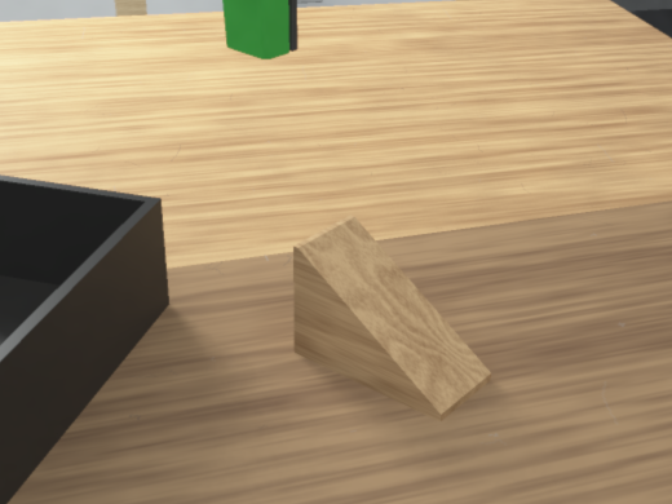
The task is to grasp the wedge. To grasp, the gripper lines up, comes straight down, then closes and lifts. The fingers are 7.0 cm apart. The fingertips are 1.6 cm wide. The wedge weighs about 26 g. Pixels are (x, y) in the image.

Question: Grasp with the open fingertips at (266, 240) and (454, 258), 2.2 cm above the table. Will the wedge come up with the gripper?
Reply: No
